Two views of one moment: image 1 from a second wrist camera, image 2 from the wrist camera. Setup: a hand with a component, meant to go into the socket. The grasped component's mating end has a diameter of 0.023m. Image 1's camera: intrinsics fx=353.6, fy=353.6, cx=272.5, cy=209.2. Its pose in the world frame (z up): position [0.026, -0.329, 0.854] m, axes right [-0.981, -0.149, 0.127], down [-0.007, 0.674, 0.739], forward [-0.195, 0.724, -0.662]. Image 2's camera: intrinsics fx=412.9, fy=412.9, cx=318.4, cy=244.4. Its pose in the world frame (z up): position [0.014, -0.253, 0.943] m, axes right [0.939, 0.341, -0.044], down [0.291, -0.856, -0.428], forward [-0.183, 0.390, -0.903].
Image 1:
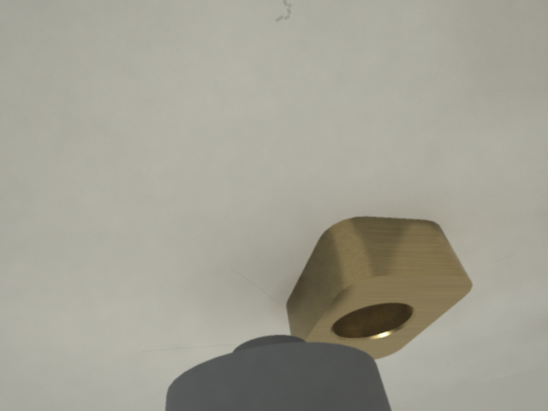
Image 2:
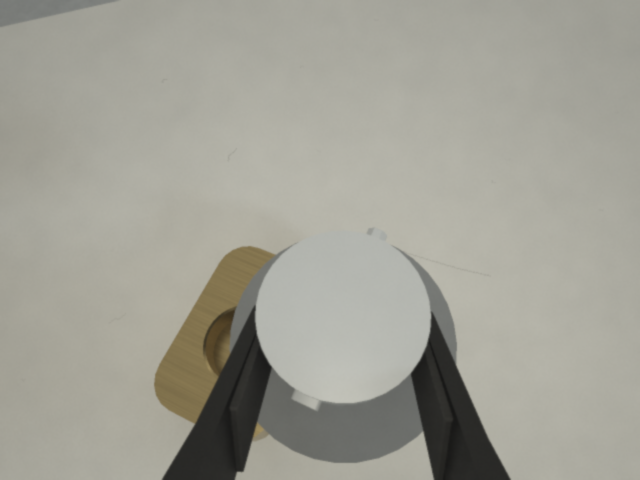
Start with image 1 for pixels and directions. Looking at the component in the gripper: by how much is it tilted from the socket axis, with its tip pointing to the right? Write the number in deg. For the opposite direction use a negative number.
0
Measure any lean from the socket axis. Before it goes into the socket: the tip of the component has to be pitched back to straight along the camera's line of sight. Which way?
Toward the lens
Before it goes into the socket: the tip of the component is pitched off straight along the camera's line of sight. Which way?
Away from the lens
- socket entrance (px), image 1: [372, 323]
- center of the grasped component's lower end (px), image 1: [270, 352]
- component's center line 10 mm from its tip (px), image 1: [274, 390]
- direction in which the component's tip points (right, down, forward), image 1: [-0.12, -0.71, 0.69]
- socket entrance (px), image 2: [243, 343]
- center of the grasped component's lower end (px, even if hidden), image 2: [341, 351]
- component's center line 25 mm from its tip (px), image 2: [341, 335]
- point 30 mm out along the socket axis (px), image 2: [217, 318]
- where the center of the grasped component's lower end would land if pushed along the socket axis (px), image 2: [341, 353]
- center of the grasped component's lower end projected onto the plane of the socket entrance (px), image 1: [268, 340]
